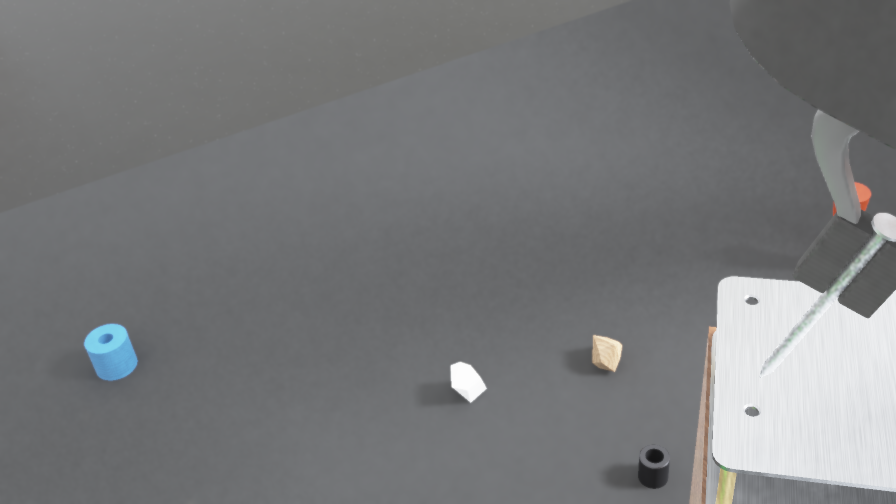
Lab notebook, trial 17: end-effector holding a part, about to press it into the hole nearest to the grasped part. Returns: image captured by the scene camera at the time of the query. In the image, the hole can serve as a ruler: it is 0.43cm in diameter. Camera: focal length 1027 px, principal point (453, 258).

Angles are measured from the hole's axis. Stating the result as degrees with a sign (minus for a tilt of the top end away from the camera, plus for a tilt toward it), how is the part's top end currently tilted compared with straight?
+6°

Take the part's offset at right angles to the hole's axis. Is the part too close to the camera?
No.

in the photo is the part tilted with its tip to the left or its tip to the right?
left

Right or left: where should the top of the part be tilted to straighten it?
left

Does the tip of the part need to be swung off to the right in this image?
Yes.

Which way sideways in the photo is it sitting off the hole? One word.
right
